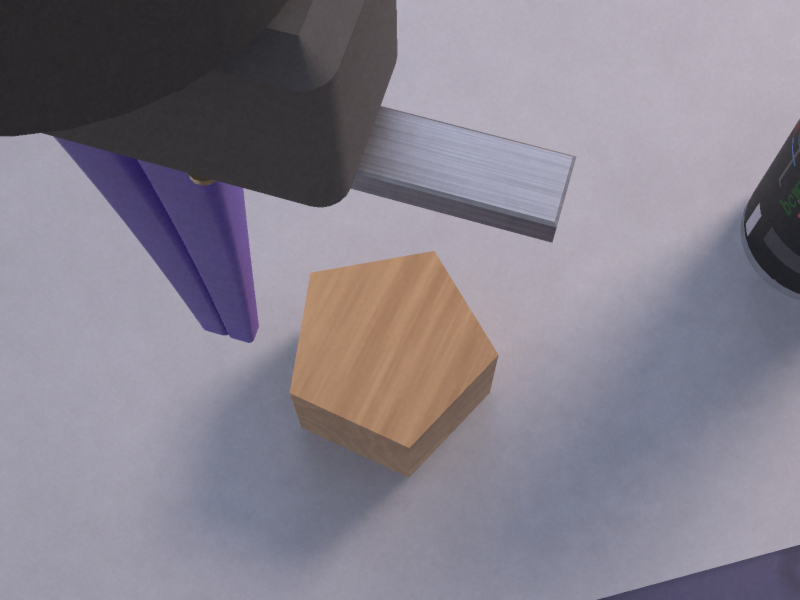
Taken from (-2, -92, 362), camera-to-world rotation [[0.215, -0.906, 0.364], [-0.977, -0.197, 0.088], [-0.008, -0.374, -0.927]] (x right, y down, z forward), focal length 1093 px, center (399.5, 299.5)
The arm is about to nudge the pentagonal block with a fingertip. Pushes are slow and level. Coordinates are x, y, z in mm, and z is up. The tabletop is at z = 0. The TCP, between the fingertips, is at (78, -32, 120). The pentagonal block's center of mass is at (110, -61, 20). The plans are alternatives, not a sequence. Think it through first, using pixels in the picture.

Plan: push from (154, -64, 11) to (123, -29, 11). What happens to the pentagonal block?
Center of mass: (389, 362)
Path: (425, 256) to (308, 315)
Looking along the push, its line passes 31 mm right of the center of mass.
Pushing on the right turns it counterclockwise.
Answer: It slides, and turns counterclockwise by about 15° (seen from above).

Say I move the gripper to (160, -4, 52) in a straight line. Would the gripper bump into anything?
Path of the gripper's tip: (231, 328) to (250, 151)
Height above the table: 120 mm to 52 mm
Nothing is in the way.
Answer: No

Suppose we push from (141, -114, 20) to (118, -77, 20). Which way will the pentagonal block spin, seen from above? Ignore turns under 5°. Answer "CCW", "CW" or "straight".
Center of mass: (389, 362)
Path: (564, 308) to (442, 349)
Looking along the push, its line passes 2 mm left of the center of mass.
That leaves almost no lever to turn it.
Answer: straight

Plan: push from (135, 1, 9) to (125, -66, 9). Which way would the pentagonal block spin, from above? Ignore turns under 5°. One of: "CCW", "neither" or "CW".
Center of mass: (389, 362)
Path: (235, 272) to (412, 335)
Looking along the push, its line passes 15 mm left of the center of mass.
Pushing on the left turns it clockwise.
Answer: CW

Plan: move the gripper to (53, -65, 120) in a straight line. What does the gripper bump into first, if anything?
Path of the gripper's tip: (231, 328) to (343, 458)
Height above the table: 120 mm to 120 mm
Nothing is in the way.
Answer: Nothing

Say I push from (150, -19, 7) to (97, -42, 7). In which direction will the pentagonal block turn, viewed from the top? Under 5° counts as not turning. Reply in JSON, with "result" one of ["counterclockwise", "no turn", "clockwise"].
Center of mass: (389, 362)
Path: (301, 247) to (326, 398)
Looking along the push, its line passes 23 mm right of the center of mass.
Pushing on the right turns it counterclockwise.
Answer: {"result": "counterclockwise"}

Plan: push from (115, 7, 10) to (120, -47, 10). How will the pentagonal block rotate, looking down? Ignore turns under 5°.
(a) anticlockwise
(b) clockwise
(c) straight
Center of mass: (389, 362)
Path: (200, 317) to (357, 336)
Looking along the push, its line passes 12 mm left of the center of mass.
Pushing on the left turns it clockwise.
Answer: b

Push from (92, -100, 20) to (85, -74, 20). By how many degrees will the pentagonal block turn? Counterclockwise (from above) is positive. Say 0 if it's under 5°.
Center of mass: (389, 362)
Path: (496, 438) to (410, 442)
Looking along the push, its line passes 28 mm left of the center of mass.
Pushing on the left turns it clockwise.
Answer: -21
